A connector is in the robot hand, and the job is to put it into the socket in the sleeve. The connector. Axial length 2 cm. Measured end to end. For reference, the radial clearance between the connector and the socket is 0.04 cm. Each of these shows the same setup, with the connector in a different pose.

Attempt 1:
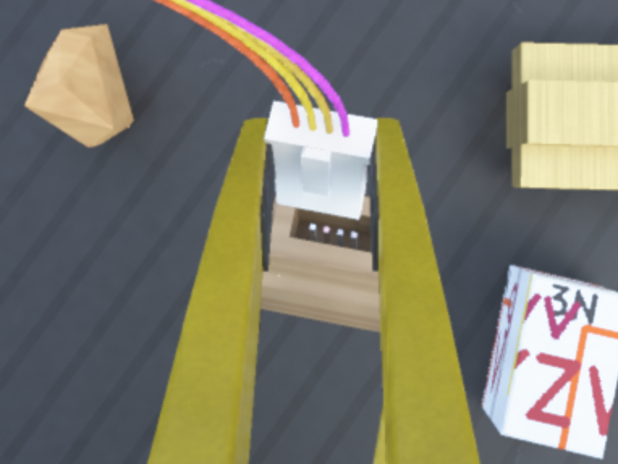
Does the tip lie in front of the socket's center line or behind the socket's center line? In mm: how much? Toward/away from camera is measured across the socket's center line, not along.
0 mm
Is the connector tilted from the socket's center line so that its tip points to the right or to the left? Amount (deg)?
left, 1 degree
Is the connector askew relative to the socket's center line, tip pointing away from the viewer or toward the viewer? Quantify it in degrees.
toward, 2 degrees
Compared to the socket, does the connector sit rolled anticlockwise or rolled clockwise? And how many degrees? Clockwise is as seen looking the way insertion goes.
0 degrees

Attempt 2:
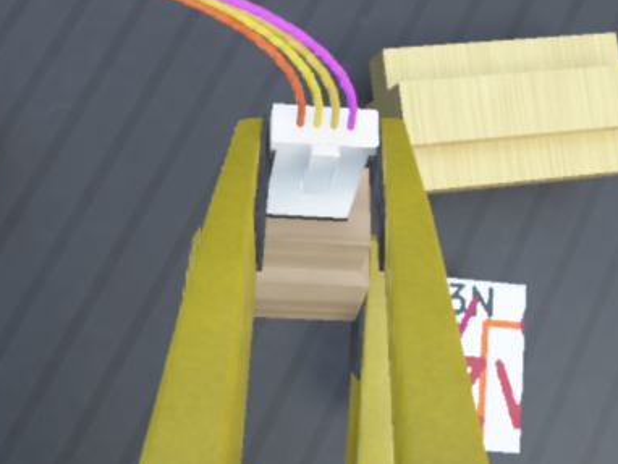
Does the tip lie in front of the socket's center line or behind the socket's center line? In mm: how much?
0 mm
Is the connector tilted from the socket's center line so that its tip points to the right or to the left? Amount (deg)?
0 degrees
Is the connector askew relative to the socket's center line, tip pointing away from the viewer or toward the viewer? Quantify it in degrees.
0 degrees
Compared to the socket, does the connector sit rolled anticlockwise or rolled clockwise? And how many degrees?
0 degrees

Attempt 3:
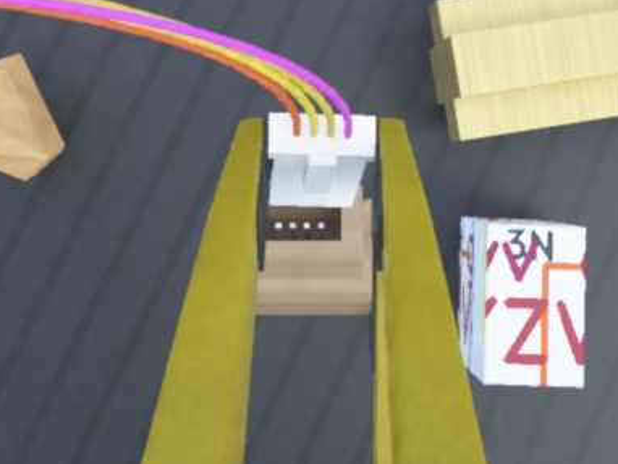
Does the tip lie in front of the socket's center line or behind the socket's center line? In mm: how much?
behind, 1 mm
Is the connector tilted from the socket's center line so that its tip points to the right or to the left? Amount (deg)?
left, 6 degrees
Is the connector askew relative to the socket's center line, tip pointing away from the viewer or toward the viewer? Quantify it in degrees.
away, 1 degree
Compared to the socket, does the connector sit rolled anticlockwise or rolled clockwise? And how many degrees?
0 degrees

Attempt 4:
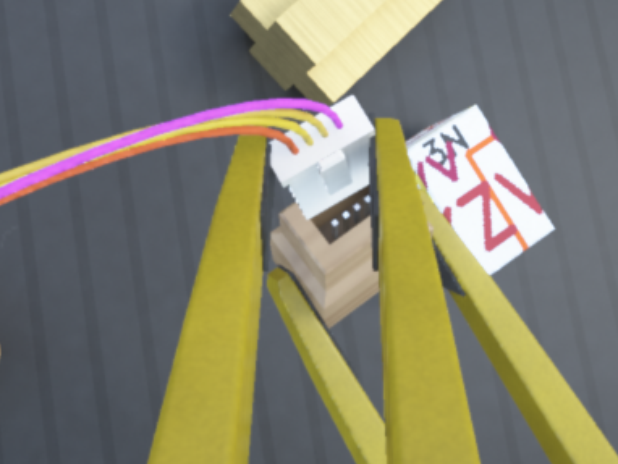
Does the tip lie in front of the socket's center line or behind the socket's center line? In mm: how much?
in front, 2 mm
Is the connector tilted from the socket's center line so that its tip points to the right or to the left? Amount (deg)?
right, 5 degrees
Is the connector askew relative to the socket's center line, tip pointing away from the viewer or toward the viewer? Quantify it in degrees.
away, 5 degrees
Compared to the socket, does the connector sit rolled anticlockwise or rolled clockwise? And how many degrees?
clockwise, 7 degrees

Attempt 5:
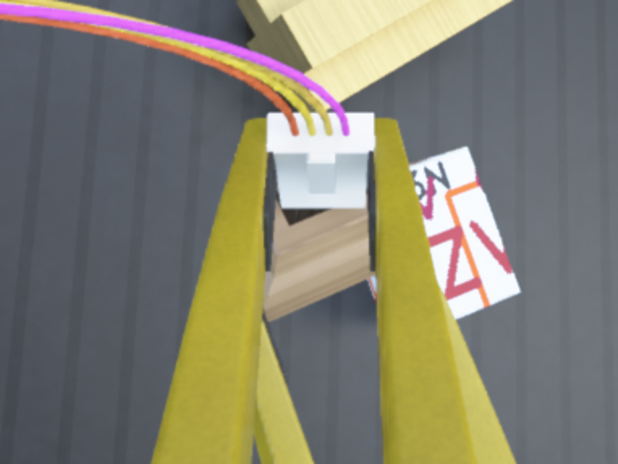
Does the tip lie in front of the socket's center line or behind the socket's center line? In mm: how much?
0 mm
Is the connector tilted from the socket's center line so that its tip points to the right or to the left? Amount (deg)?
right, 5 degrees
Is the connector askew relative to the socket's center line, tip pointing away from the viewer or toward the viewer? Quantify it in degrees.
away, 4 degrees
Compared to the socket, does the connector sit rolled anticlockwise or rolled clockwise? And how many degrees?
clockwise, 25 degrees

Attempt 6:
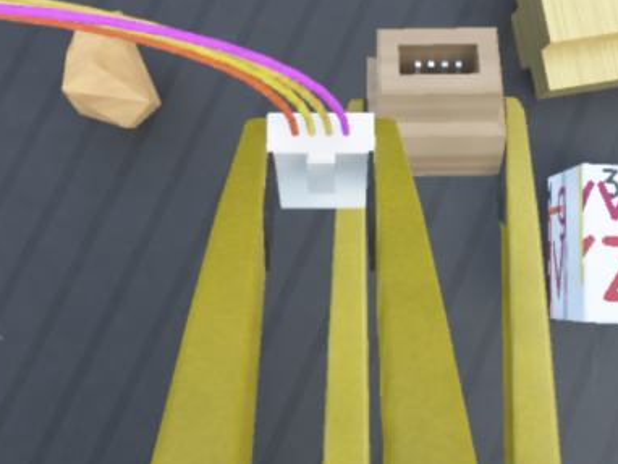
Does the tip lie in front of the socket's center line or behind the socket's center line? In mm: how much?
in front, 24 mm
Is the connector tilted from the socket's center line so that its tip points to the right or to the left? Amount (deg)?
left, 1 degree
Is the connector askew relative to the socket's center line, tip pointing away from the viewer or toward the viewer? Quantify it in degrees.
away, 5 degrees
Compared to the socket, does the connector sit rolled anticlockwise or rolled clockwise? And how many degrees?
0 degrees

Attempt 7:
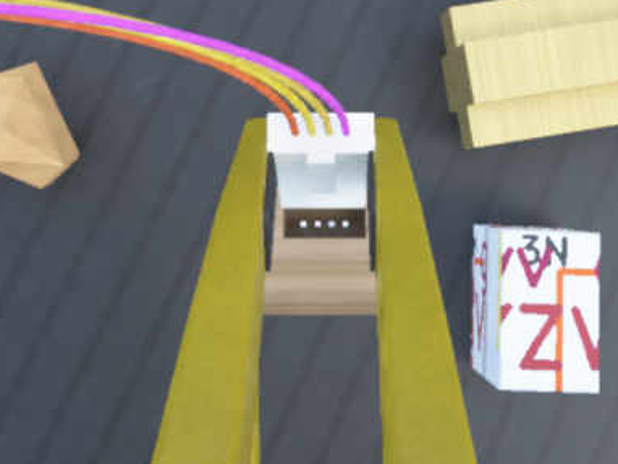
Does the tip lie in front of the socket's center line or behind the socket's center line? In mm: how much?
0 mm
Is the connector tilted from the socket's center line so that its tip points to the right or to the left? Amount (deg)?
0 degrees
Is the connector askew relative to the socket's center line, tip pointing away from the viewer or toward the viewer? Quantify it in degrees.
0 degrees
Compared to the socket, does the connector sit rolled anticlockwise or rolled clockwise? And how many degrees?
0 degrees

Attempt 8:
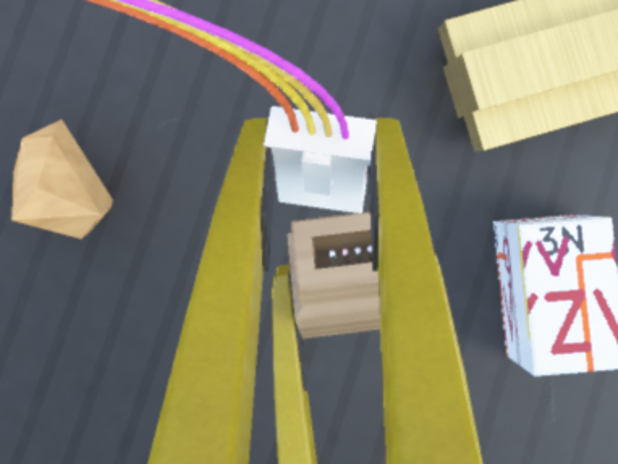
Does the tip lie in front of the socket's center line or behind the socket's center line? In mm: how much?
0 mm
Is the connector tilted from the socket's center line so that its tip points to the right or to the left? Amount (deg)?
left, 3 degrees
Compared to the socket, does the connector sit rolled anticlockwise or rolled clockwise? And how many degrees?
clockwise, 15 degrees
